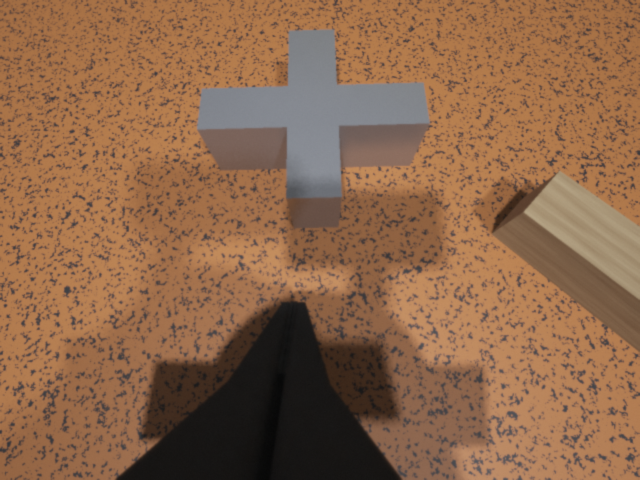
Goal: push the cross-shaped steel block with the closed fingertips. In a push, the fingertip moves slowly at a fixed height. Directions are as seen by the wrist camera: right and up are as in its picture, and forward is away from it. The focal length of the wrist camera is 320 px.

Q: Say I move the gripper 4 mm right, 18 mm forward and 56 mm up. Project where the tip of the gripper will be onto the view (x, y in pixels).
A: (309, 165)

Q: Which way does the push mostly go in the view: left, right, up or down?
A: up

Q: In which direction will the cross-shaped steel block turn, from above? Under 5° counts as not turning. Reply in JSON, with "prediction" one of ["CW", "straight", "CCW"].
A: {"prediction": "straight"}

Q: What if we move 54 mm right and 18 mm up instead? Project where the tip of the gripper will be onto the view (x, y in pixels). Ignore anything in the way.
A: (460, 269)

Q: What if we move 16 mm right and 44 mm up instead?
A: (343, 189)

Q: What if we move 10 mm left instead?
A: (264, 323)
